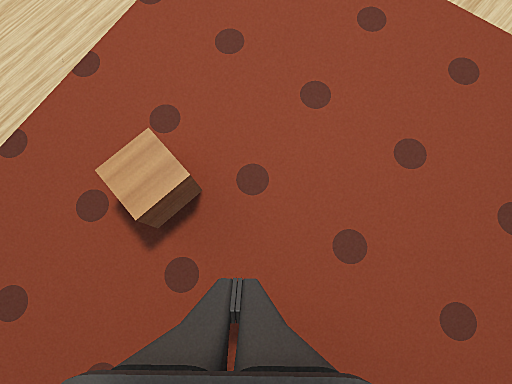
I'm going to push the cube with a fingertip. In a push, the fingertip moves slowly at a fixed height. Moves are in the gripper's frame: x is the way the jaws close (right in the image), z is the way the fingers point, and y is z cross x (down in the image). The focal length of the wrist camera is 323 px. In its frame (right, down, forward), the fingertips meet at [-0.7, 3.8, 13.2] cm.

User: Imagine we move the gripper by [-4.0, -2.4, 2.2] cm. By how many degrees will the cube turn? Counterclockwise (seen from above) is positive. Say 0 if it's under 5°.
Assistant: -21

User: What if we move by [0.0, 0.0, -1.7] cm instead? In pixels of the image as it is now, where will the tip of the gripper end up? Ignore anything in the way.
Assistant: [235, 317]

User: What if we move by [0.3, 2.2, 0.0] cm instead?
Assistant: [246, 320]
